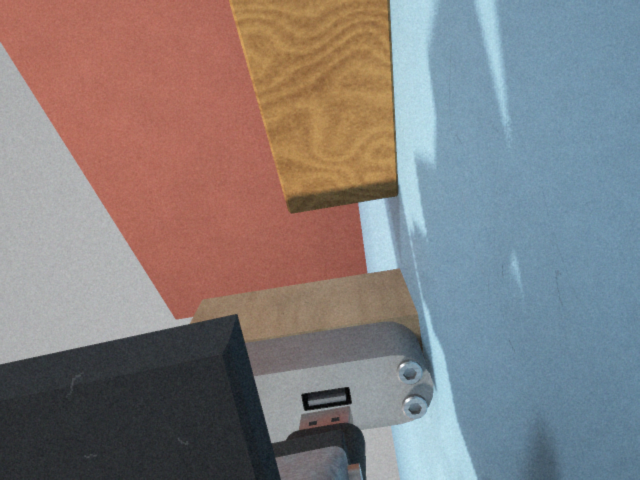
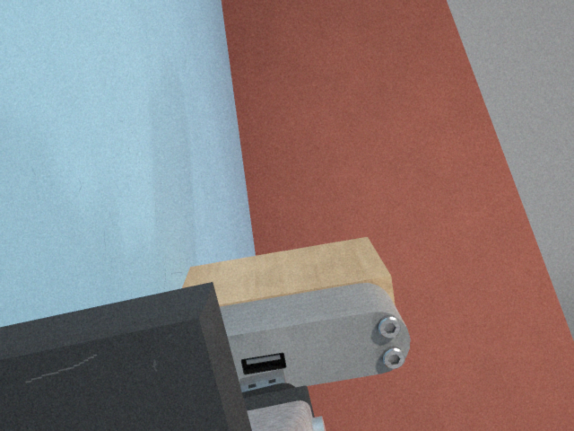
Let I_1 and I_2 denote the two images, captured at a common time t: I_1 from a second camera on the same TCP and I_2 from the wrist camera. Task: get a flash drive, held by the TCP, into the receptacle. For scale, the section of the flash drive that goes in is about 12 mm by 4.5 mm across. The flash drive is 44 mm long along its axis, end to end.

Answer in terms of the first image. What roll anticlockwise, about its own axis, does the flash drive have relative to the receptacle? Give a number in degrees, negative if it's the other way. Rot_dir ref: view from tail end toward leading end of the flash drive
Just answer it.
+3
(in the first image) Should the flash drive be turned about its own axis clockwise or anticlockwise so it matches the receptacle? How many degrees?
clockwise, 3 degrees
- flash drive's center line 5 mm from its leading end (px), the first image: (326, 428)
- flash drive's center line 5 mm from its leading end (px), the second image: (264, 390)
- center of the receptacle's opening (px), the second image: (263, 363)
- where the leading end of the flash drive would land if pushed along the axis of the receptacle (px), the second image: (263, 363)
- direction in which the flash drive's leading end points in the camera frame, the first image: [0.07, -0.25, 0.97]
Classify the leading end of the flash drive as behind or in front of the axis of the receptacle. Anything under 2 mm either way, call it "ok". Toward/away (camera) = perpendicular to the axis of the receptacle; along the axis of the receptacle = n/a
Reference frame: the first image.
ok
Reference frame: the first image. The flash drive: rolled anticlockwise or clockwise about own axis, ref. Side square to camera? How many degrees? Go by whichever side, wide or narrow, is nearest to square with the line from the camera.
anticlockwise, 17 degrees
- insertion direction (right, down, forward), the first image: [0.02, -0.24, 0.97]
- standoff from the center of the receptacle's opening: 0.0098 m
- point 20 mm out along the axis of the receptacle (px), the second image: (263, 400)
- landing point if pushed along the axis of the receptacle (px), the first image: (327, 399)
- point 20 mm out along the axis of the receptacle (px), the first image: (327, 439)
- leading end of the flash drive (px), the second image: (263, 380)
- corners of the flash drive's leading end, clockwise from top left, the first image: (300, 413), (349, 405), (353, 422), (304, 430)
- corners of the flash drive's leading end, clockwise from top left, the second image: (239, 378), (283, 368), (286, 383), (243, 393)
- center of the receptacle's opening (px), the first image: (326, 398)
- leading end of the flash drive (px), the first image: (327, 417)
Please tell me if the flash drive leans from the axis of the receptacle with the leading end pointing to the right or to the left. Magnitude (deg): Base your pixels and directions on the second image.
left, 3 degrees
